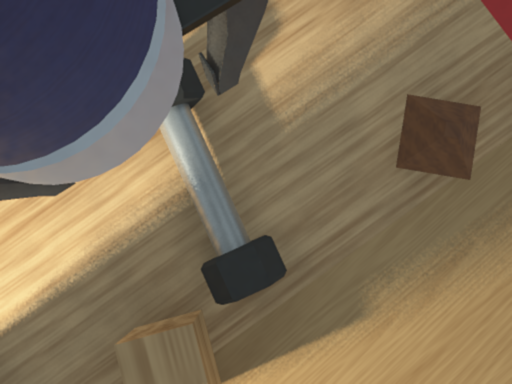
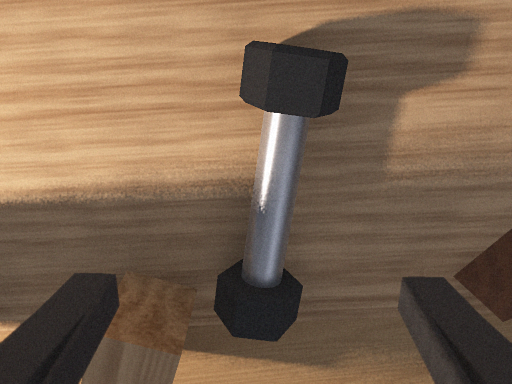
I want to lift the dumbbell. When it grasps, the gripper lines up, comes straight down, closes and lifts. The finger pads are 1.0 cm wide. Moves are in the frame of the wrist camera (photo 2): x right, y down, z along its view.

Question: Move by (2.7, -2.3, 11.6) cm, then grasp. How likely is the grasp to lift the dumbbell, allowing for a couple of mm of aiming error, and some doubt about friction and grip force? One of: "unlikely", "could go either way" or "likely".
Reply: could go either way

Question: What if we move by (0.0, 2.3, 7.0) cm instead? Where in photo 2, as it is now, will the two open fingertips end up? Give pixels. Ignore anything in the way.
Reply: (170, 306) and (345, 308)

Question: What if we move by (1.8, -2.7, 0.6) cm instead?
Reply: (189, 190) and (456, 193)

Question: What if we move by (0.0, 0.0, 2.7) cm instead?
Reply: (144, 271) and (372, 273)

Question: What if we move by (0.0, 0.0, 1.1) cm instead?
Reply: (128, 281) and (386, 284)
